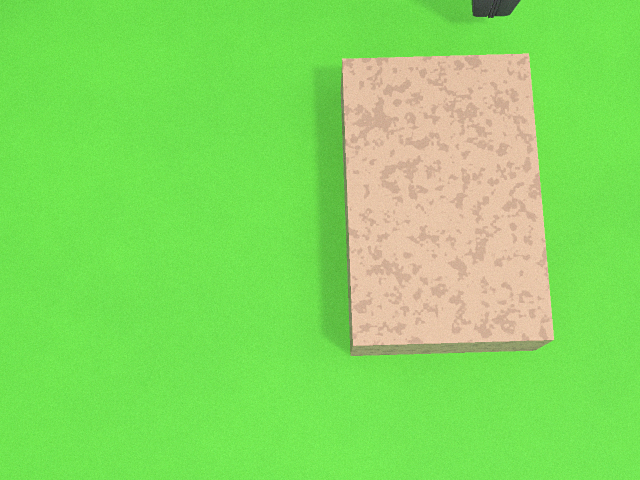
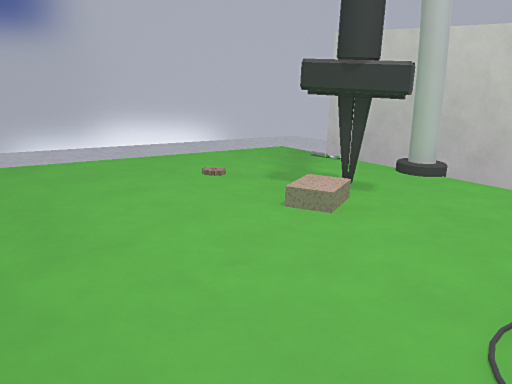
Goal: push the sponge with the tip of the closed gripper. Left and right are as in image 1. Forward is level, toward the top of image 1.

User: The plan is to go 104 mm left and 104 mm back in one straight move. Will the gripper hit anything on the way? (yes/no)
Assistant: yes
